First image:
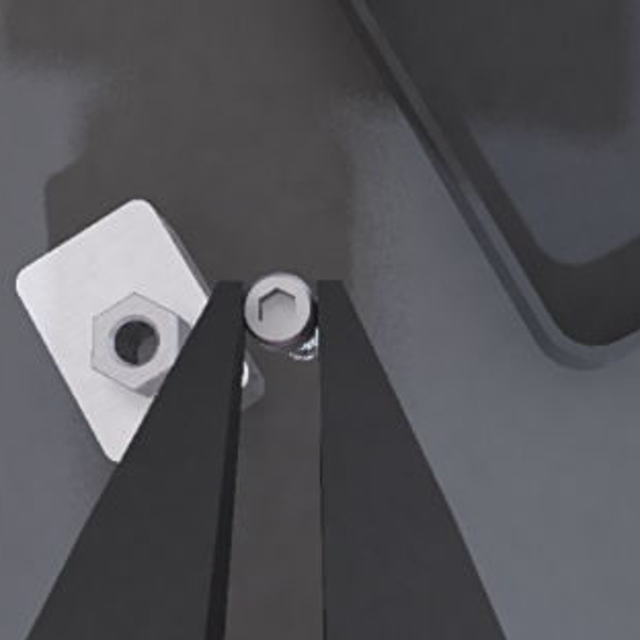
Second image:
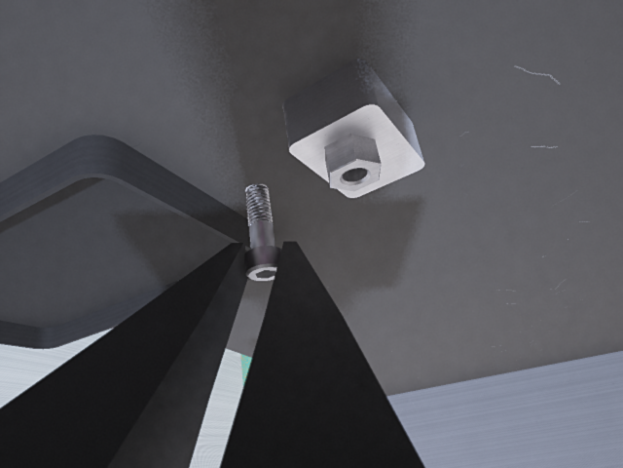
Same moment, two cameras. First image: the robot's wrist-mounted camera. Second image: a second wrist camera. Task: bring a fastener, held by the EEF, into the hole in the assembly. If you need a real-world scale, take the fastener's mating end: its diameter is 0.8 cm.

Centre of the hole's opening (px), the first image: [133, 340]
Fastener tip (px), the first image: [302, 341]
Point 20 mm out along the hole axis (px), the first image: [100, 321]
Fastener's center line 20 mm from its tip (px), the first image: [287, 321]
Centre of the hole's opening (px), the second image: [355, 176]
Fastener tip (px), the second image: [256, 189]
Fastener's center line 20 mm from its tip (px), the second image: [262, 241]
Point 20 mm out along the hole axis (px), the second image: [366, 228]
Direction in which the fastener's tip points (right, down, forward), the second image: [-0.14, -0.89, 0.44]
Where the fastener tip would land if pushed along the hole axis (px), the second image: [256, 188]
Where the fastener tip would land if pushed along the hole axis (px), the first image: [303, 341]
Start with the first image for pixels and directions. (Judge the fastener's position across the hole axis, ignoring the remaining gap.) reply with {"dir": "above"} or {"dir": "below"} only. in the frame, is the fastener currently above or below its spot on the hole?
{"dir": "below"}
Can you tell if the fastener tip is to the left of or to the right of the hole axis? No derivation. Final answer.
Right
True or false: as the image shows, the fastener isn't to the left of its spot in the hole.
True
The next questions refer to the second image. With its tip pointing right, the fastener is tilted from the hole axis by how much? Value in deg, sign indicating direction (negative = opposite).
0
